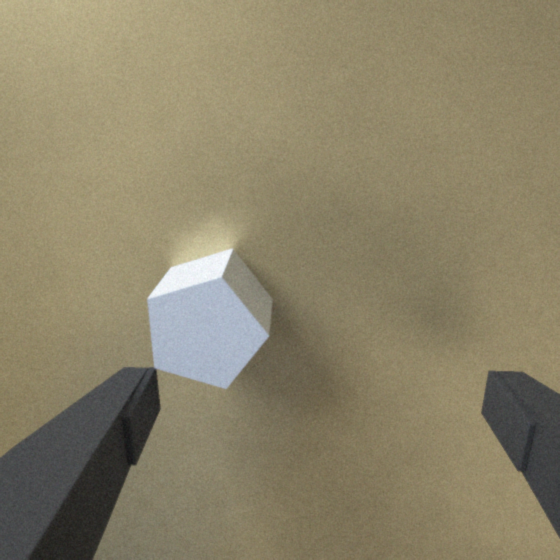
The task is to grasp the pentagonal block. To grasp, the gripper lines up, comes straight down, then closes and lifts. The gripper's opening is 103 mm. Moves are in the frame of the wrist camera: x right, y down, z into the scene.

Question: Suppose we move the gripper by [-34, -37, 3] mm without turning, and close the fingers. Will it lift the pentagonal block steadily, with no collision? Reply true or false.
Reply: true

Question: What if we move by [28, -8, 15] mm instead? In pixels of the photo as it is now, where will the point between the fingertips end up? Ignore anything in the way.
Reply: [397, 356]

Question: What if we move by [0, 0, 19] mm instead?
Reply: [315, 377]
